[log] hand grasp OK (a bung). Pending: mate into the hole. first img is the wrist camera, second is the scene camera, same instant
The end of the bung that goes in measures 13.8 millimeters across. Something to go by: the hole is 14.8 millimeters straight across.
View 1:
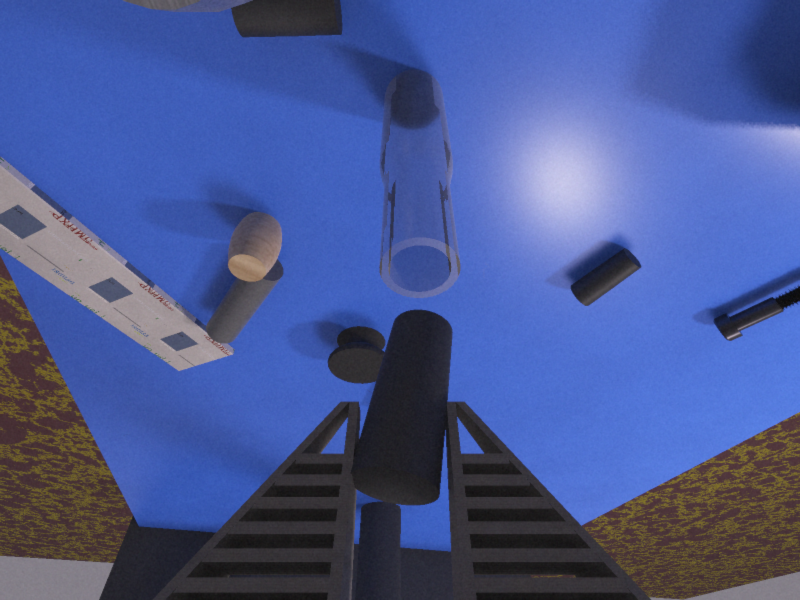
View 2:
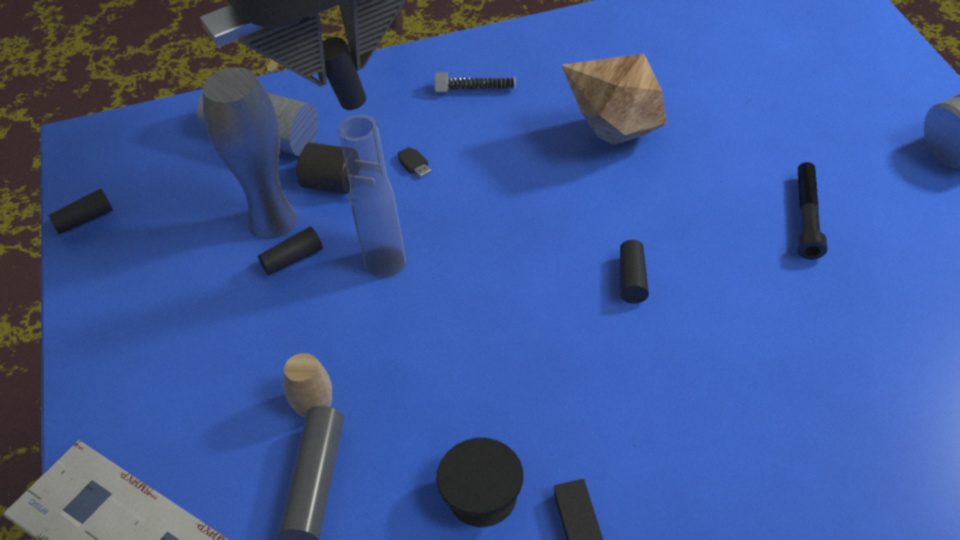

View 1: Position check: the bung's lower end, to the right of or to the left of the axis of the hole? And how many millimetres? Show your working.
Leading end at [422, 330], hole at [419, 269]
Gap along the axis ≈ 17.5 mm
Pushed straight in, it lands at [420, 273]
Its miss has a component of 0.5 px to the right
Scale that way ≈ 4.23 px/mm
Offset = 0.5 / 4.23 = 0.1 mm
So: 0.1 mm right

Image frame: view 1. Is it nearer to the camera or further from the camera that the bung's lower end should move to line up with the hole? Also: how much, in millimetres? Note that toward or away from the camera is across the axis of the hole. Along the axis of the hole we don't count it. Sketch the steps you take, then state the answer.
View 1: leading end at [422, 330], hole at [419, 269]
View 2: leading end at [353, 100], hole at [357, 127]
Let g be the gap along the axis, d the offset away from view 1's camera, and s the offset to the right in view 1
s ≈ 0.1 mm
In view 1 it looks 12.7 mm out along the axis: 0.67 g + 0.74 d = 12.7
In view 2 it looks 12.7 mm out along the axis: 0.76 g - 0.6 d + 0.25 s = 12.7
Solving: g = 17.6 mm, d = 1.2 mm
So: 1.2 mm nearer

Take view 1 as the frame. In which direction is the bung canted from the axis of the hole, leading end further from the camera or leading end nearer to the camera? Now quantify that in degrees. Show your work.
If it were straight, the bung would be seen about 50° from end-on
It's seen about 50° from end-on
Its rear end leans 50 - 50 = 0°
So: 0 degrees

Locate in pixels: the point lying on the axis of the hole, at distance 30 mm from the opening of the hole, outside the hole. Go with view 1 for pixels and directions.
[423, 377]

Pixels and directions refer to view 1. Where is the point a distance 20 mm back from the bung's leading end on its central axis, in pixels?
[407, 415]

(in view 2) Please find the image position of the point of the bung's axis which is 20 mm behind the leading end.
[339, 69]

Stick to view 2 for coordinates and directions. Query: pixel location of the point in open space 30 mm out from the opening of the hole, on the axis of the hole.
[347, 78]

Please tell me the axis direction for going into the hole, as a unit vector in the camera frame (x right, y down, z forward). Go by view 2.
[0.07, 0.66, 0.75]

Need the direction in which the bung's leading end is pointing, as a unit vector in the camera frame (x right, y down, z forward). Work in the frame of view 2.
[0.21, 0.58, 0.79]

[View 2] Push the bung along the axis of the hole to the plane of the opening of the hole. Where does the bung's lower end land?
[359, 128]
